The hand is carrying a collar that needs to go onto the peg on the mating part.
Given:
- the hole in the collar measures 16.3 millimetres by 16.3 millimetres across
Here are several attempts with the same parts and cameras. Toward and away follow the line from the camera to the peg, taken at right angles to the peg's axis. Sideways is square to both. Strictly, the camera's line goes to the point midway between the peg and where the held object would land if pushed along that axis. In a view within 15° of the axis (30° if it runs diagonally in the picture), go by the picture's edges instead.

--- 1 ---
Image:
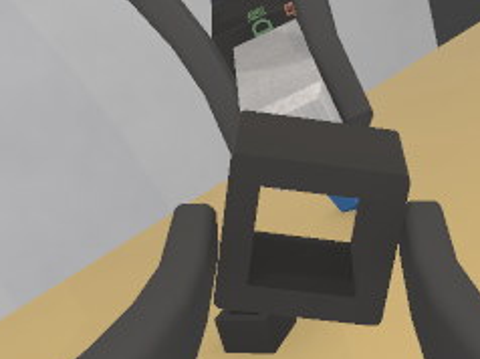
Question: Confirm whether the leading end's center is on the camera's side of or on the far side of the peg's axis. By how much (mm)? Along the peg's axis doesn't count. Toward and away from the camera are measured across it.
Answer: 4.1 mm to the far side
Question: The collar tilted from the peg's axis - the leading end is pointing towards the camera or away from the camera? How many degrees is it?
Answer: 3° towards
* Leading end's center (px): (308, 192)
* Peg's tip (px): (301, 141)
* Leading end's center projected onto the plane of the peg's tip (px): (301, 164)
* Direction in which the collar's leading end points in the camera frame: [-0.03, -0.42, 0.91]
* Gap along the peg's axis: 13.2 mm

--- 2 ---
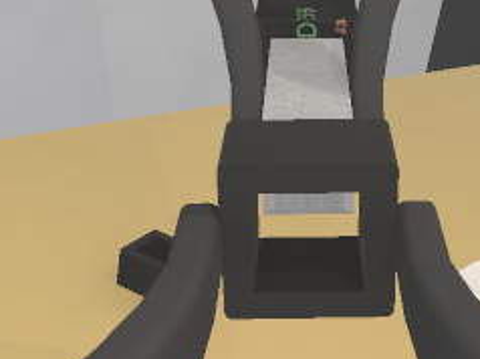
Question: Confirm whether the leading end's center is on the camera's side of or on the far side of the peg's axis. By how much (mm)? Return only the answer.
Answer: 0.0 mm
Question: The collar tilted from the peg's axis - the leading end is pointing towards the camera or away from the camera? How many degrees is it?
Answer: 0°
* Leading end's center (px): (308, 192)
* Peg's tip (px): (308, 178)
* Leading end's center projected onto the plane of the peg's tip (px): (308, 178)
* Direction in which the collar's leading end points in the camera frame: [-0.03, -0.42, 0.91]
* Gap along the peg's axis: 5.4 mm

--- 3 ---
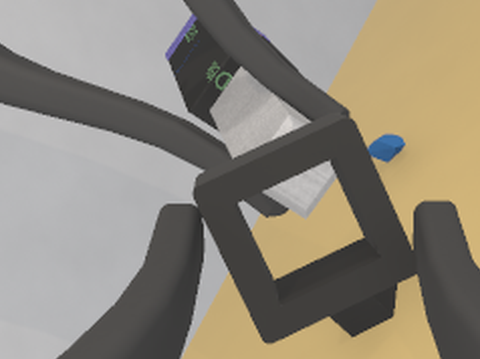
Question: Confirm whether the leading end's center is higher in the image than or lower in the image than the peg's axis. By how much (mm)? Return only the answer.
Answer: 2.0 mm higher
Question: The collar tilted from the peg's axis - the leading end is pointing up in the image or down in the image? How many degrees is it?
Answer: 12° down
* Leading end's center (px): (298, 214)
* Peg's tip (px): (300, 171)
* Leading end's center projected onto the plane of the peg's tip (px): (269, 163)
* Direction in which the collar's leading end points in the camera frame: [-0.12, -0.11, 0.99]
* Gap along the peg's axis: 27.1 mm

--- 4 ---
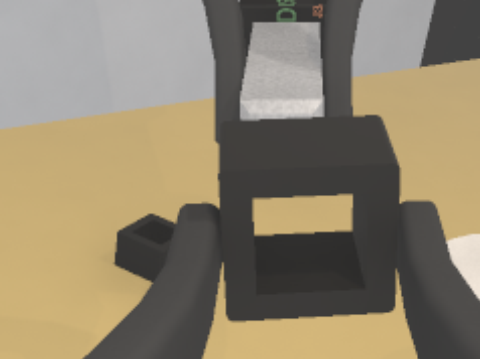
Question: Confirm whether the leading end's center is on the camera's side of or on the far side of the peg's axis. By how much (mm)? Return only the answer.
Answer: 2.7 mm to the camera's side
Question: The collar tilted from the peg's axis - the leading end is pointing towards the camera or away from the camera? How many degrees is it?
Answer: 3° towards
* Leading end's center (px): (302, 189)
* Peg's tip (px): (282, 142)
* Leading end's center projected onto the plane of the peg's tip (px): (302, 129)
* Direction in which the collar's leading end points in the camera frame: [-0.11, -0.46, 0.88]
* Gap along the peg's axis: 25.5 mm

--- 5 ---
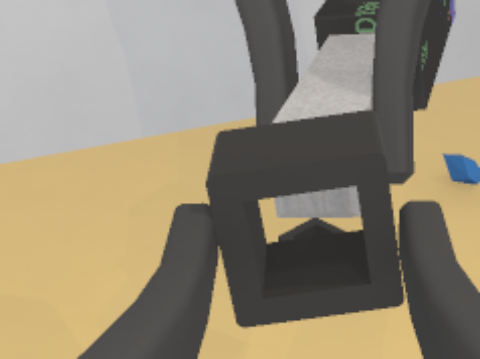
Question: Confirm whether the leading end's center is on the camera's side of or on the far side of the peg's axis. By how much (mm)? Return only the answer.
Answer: 0.2 mm to the far side
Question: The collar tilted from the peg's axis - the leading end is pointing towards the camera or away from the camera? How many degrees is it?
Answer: 7° away
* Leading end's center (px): (307, 192)
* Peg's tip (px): (312, 182)
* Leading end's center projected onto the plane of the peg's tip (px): (312, 183)
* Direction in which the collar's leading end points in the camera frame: [-0.03, -0.42, 0.91]
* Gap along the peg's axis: 3.3 mm
